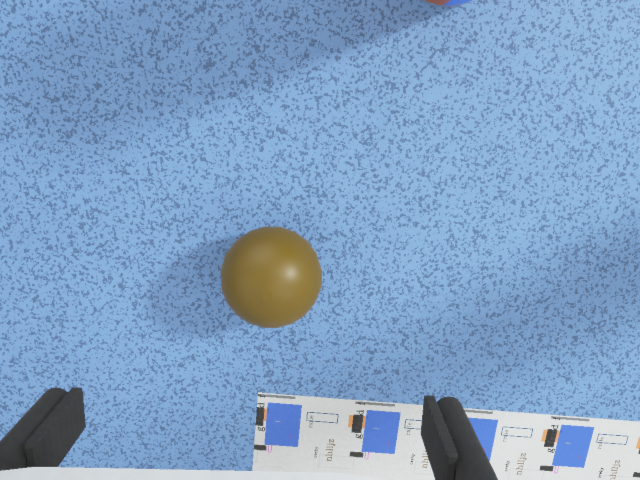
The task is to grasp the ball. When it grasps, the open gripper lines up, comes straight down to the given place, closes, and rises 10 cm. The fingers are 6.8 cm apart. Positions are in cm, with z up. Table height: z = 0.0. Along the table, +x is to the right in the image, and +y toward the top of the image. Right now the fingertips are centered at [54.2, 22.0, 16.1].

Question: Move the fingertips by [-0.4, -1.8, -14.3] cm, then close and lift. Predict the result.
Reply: It's held firmly, and lifts cleanly.

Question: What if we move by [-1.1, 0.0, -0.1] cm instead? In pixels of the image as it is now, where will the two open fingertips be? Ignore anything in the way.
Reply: [34, 404] and [369, 412]

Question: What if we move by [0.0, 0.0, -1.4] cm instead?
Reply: [110, 372] and [409, 380]

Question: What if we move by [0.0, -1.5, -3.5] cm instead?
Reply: [145, 383] and [393, 388]
